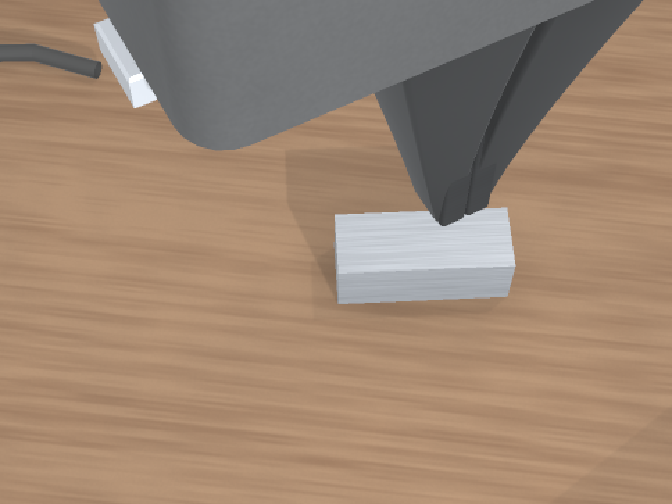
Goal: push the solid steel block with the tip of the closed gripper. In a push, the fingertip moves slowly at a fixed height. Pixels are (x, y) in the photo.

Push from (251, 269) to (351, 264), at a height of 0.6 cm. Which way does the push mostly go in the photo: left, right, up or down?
right

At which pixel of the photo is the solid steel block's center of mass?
(422, 256)

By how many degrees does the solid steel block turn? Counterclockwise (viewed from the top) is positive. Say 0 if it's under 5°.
0
